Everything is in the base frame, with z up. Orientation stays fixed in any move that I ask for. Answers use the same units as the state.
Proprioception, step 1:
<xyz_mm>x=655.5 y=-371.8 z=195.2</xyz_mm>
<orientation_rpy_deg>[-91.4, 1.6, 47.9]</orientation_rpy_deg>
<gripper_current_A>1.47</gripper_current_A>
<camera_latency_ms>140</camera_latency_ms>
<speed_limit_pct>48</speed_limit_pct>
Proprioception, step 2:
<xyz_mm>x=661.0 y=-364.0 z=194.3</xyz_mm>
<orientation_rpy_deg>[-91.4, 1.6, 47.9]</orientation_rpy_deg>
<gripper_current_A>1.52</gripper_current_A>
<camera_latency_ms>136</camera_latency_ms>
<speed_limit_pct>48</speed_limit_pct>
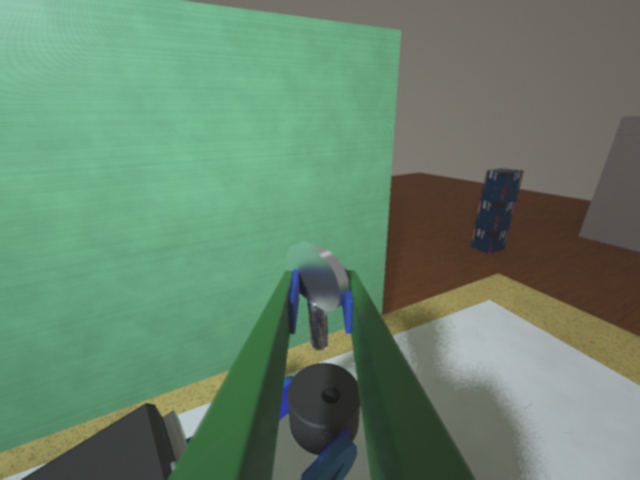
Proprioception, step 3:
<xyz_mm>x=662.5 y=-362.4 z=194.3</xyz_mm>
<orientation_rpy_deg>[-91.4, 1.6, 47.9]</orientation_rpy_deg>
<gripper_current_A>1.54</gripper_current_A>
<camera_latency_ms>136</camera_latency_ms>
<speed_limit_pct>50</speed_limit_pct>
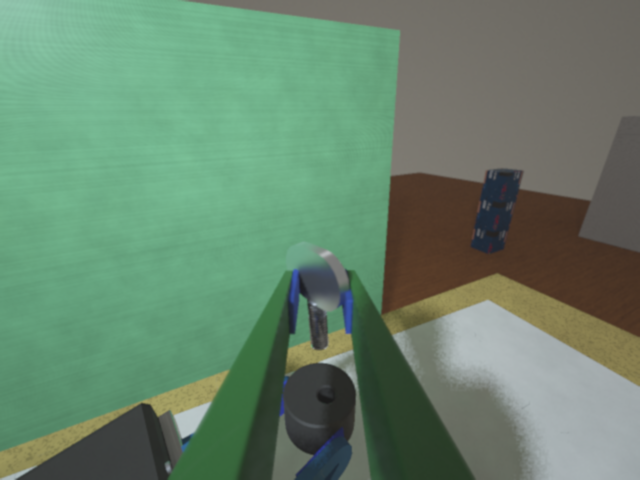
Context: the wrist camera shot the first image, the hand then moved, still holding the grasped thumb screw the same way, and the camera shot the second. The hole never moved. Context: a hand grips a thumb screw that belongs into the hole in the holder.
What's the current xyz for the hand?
x=662.5 y=-362.4 z=194.3

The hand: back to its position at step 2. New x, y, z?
x=661.0 y=-364.0 z=194.3

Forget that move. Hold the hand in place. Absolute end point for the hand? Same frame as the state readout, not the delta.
x=662.5 y=-362.4 z=194.3
